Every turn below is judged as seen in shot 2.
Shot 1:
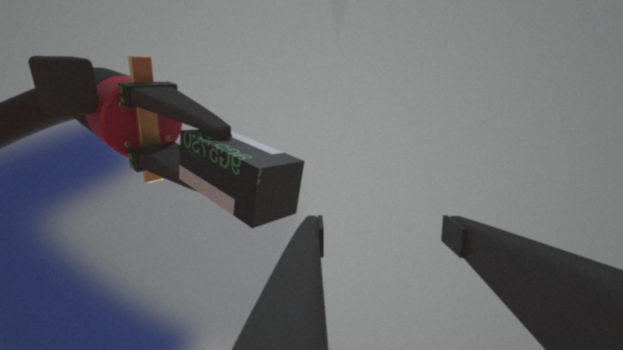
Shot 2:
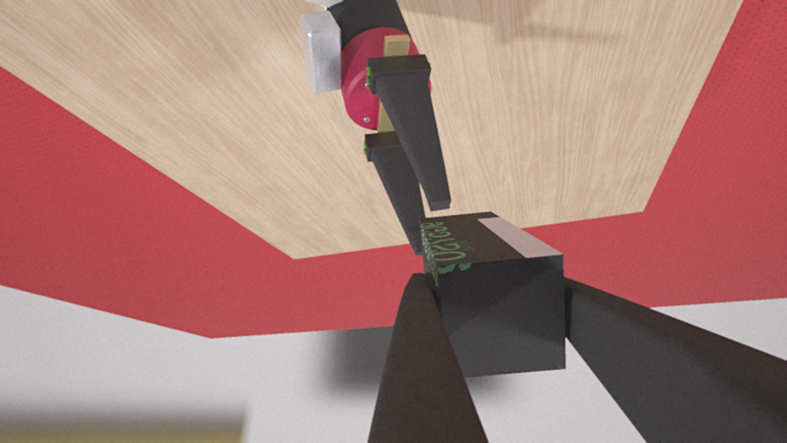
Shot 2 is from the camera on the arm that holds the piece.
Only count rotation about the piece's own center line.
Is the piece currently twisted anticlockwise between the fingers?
Yes
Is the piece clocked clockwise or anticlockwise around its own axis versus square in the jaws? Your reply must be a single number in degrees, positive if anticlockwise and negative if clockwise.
6
